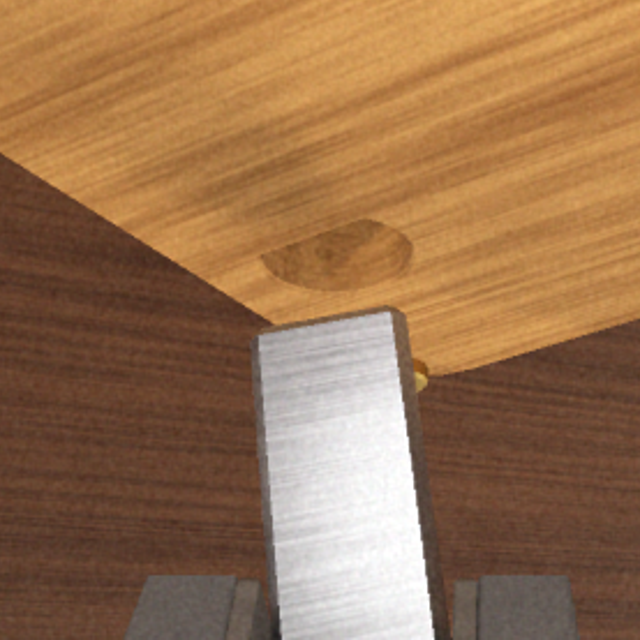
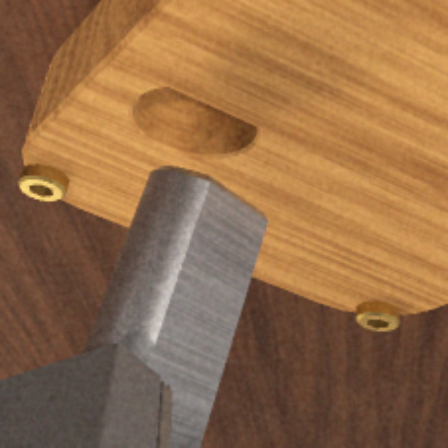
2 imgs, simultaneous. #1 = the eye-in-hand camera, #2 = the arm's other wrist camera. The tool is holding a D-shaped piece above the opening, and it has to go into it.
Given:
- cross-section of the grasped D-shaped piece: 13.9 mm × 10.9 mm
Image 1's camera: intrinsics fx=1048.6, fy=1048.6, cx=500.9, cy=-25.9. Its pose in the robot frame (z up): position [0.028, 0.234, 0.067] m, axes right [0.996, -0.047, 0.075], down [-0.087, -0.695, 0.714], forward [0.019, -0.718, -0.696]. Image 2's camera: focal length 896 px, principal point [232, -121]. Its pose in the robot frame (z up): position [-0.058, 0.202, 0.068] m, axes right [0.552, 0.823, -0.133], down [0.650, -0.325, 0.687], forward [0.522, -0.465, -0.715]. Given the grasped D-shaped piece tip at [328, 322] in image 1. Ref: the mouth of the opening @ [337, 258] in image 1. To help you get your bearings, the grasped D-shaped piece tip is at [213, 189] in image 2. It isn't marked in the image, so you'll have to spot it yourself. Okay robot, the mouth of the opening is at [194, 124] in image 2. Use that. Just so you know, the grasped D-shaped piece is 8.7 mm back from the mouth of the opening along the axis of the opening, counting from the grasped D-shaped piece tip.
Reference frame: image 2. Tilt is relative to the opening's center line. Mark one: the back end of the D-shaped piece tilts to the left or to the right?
left
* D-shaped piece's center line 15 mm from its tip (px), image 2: [162, 339]

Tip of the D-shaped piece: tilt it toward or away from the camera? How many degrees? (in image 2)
Away, 16°

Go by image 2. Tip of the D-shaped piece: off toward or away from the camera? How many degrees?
Toward, 16°

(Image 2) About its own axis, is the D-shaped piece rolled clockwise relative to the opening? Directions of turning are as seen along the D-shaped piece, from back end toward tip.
yes

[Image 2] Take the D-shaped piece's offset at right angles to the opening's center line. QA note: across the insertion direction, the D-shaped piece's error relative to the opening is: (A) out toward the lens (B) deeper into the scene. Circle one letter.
A
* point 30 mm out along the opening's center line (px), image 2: [140, 413]
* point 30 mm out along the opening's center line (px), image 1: [324, 603]
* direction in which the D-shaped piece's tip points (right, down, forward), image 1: [-0.18, -0.88, 0.44]
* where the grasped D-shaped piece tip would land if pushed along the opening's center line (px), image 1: [332, 236]
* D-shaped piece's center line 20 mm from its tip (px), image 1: [355, 574]

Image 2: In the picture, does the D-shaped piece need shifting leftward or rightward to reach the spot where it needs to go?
It needs shifting leftward.

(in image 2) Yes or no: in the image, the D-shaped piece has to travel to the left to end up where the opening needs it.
Yes
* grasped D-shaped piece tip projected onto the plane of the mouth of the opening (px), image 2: [224, 118]
